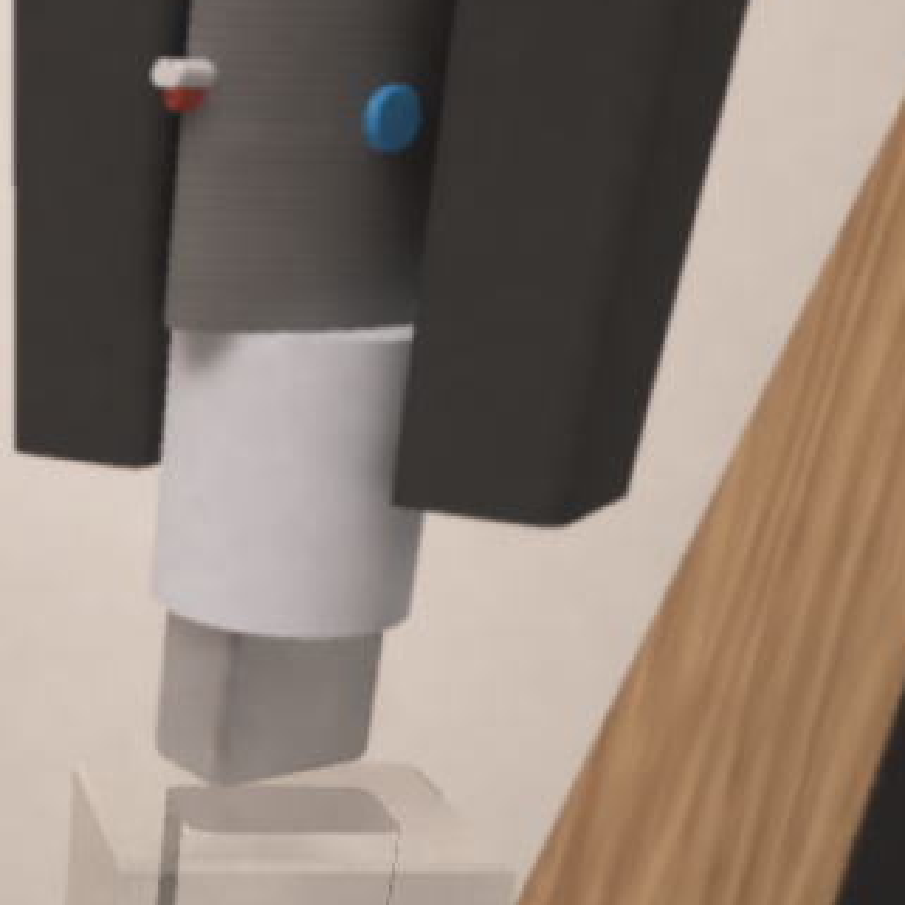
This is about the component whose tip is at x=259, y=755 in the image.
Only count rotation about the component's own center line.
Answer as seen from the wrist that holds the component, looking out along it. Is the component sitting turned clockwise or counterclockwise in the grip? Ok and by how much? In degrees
25° clockwise
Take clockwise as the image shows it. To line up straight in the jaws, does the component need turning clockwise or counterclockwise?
counterclockwise
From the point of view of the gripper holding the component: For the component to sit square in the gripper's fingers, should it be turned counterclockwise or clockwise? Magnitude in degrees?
25° counterclockwise
